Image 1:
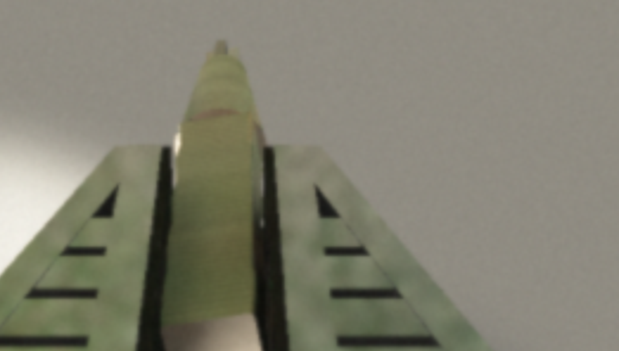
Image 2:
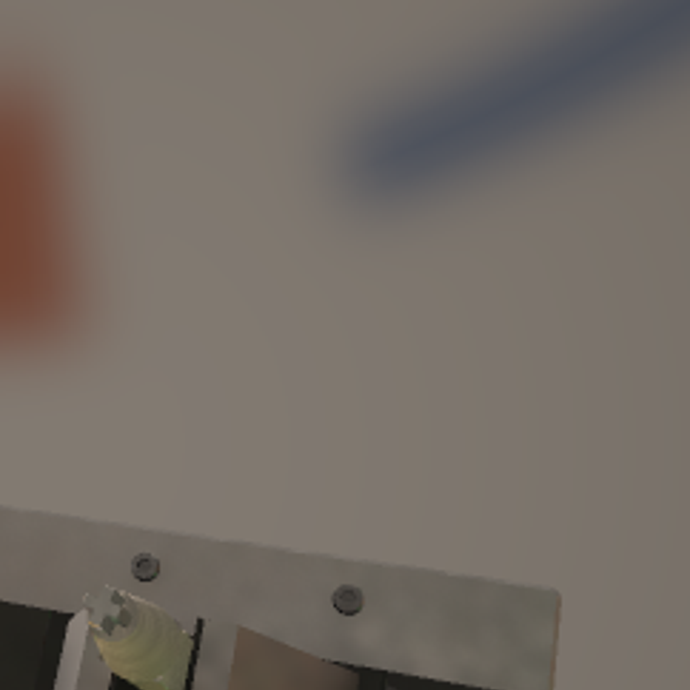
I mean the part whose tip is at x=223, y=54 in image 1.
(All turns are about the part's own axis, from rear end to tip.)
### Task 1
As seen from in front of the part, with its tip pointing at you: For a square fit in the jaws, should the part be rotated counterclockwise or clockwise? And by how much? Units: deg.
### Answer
10° counterclockwise
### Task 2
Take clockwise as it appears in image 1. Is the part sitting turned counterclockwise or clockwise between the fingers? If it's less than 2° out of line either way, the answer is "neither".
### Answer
counterclockwise
